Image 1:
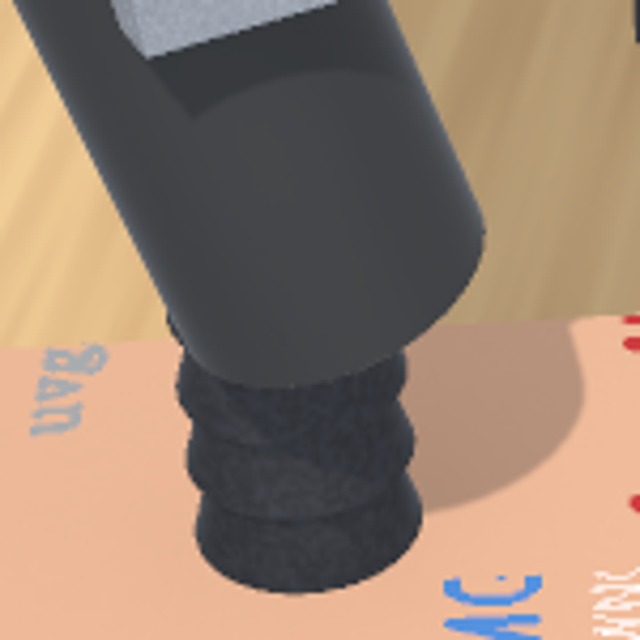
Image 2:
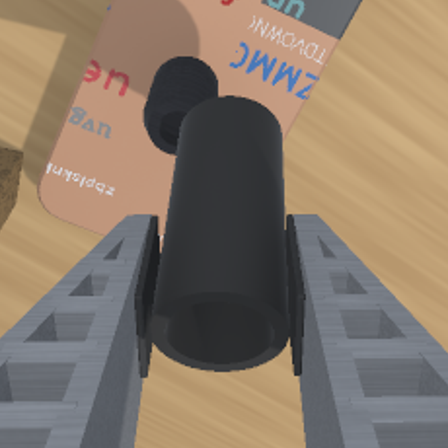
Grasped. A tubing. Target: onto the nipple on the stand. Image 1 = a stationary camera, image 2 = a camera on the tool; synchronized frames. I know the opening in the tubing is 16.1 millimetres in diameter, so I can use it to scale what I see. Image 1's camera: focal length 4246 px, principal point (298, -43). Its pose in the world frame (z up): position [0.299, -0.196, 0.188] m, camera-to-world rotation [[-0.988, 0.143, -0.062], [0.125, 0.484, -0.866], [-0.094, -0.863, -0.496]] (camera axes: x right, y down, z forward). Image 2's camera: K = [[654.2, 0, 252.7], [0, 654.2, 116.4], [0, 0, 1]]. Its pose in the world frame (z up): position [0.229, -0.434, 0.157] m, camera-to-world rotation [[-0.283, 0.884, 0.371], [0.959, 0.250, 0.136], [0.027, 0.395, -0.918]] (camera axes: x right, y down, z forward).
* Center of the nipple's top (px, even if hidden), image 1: (274, 231)
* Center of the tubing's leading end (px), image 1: (333, 277)
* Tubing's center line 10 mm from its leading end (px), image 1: (277, 159)
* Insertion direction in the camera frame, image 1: [0.09, 0.86, 0.50]
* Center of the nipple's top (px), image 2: (177, 128)
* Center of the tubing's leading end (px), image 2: (231, 135)
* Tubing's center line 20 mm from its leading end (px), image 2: (226, 208)
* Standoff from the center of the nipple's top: 3 mm
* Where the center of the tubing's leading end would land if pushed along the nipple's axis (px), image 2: (231, 129)
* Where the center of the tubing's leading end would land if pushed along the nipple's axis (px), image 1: (337, 314)

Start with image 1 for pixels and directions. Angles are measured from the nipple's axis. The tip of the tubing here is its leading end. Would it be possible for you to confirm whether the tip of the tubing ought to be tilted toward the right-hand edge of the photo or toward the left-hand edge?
It ought to be tilted toward the left-hand edge.

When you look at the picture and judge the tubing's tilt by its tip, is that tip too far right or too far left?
The tip is too far right.

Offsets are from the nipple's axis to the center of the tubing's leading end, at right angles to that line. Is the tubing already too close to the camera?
Yes

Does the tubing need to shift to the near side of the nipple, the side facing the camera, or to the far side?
far

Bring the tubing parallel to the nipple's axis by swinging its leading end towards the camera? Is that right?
Yes

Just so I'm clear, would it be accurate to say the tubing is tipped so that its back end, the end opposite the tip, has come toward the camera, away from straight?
Yes
